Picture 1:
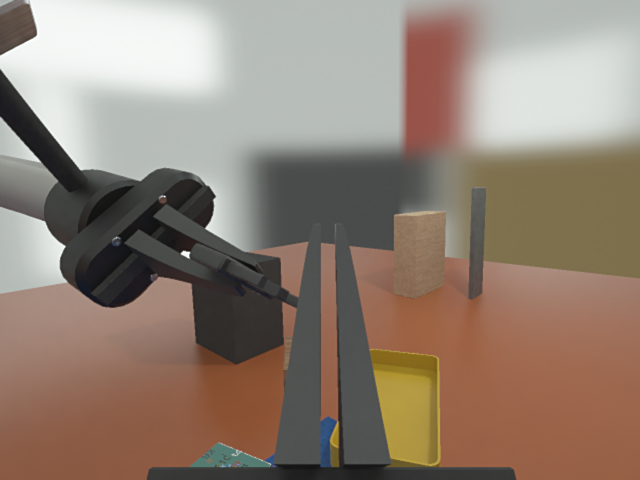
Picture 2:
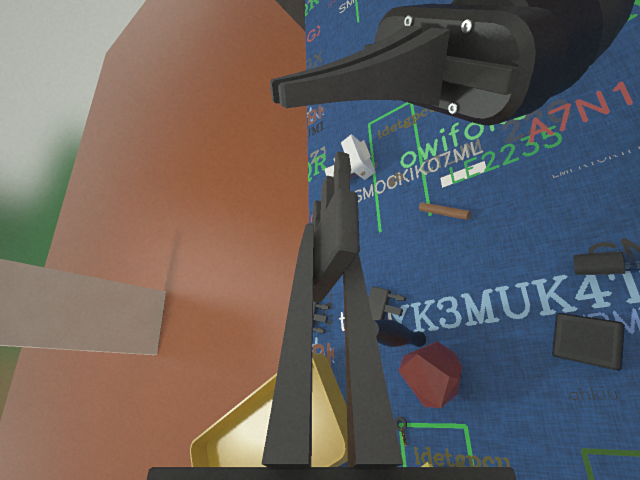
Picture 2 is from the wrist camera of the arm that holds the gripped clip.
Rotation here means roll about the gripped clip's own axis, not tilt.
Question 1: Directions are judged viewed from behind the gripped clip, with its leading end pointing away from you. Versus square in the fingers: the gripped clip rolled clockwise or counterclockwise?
Clockwise
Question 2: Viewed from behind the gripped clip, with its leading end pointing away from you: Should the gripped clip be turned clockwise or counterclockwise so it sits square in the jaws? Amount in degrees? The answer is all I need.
Counterclockwise, 17°
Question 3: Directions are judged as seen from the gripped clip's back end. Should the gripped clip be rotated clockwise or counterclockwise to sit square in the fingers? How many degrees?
Counterclockwise, 17°
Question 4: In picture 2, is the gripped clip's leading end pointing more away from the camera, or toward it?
Away
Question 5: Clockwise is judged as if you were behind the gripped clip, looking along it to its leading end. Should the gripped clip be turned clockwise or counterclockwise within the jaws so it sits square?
Counterclockwise
